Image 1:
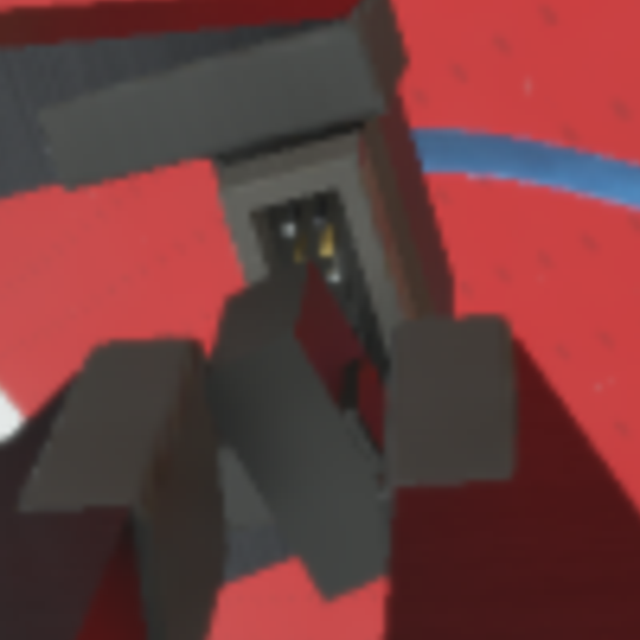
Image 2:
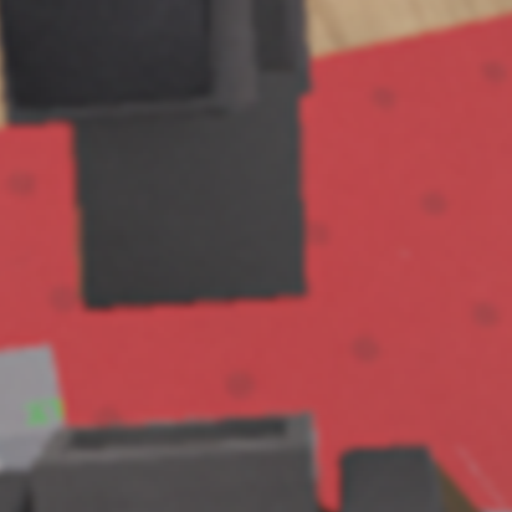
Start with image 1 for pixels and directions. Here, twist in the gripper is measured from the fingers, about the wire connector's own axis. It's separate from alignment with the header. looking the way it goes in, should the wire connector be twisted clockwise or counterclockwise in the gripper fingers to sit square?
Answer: clockwise

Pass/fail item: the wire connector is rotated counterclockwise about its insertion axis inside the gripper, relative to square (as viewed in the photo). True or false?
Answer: True

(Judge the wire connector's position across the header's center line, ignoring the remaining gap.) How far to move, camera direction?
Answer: 1.9 mm toward the camera.

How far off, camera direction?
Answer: 1.9 mm too far from the camera.

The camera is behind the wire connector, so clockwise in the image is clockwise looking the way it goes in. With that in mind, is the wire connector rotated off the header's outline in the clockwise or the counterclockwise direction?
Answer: It's rotated off in the counterclockwise direction.

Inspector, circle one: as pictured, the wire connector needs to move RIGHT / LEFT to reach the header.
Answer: Left
